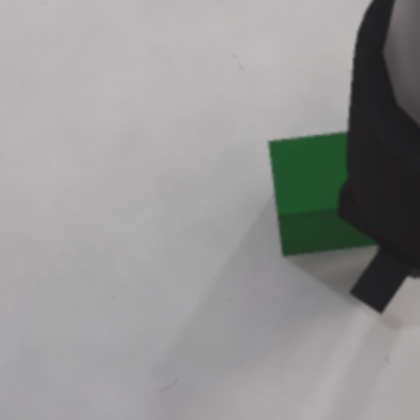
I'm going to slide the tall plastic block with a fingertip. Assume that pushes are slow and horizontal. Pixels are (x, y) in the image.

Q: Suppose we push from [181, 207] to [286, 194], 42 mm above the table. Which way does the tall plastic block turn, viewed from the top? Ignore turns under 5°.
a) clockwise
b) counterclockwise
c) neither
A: c
